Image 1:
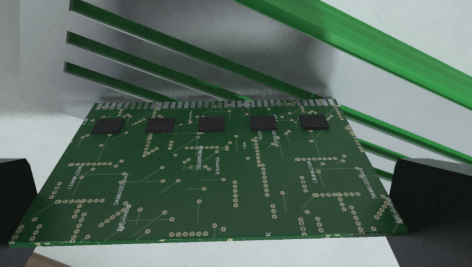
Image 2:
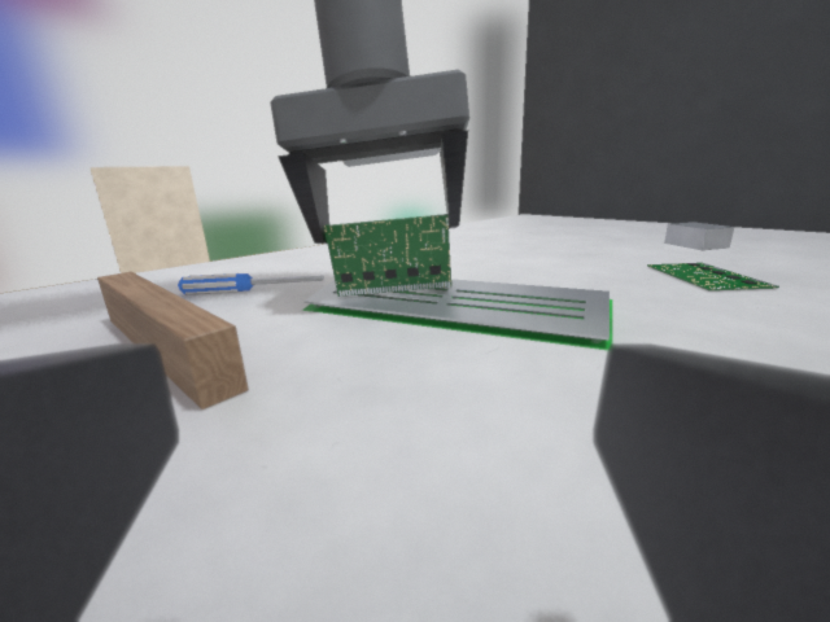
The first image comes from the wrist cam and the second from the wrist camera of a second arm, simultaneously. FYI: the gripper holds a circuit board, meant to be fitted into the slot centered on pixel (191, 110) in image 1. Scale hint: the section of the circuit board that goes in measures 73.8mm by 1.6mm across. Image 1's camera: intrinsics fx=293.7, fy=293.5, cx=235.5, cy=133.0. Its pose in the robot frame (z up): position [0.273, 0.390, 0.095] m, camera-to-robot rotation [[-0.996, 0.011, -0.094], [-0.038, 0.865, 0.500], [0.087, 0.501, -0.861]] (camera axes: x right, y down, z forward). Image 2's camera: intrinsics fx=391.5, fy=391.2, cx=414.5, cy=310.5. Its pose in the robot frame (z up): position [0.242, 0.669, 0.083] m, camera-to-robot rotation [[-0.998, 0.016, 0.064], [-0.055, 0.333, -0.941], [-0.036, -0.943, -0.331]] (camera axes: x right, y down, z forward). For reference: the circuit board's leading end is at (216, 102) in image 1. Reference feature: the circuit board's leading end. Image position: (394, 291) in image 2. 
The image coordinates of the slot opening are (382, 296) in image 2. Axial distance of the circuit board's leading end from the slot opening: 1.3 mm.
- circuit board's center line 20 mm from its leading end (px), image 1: (214, 145)
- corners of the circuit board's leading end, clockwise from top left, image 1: (100, 102), (330, 98), (329, 102), (101, 106)
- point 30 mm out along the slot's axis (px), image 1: (179, 179)
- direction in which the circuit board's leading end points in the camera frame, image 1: [-0.03, -0.63, 0.78]
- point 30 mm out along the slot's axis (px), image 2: (375, 252)
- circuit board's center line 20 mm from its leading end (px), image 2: (391, 262)
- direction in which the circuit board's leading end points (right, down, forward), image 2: [0.09, 0.88, 0.47]
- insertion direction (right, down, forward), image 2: [0.10, 0.88, 0.46]
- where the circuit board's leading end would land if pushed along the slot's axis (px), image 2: (395, 293)
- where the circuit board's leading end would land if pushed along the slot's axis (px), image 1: (216, 100)
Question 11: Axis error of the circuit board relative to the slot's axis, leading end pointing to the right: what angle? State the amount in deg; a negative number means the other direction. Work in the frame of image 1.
0
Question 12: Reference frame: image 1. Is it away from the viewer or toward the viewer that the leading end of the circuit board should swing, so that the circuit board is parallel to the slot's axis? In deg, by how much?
0 degrees
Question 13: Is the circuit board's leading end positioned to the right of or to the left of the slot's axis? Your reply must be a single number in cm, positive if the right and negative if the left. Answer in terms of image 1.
0.75
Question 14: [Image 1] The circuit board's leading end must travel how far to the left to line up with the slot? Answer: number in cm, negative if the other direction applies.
0.75
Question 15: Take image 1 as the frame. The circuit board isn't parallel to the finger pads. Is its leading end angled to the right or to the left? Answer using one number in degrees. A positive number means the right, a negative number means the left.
-2
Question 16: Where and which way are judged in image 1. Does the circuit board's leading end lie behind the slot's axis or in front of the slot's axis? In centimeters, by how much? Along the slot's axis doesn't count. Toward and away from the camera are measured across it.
in front, 0.48 cm
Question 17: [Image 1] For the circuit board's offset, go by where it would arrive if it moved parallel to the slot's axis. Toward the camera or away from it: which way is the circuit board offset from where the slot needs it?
Toward
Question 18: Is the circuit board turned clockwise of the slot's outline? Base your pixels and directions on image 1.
No.
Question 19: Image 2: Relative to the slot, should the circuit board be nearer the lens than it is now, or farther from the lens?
Nearer
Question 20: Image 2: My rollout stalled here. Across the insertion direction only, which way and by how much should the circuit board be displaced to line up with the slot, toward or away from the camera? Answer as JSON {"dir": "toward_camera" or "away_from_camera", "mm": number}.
{"dir": "toward_camera", "mm": 2.6}
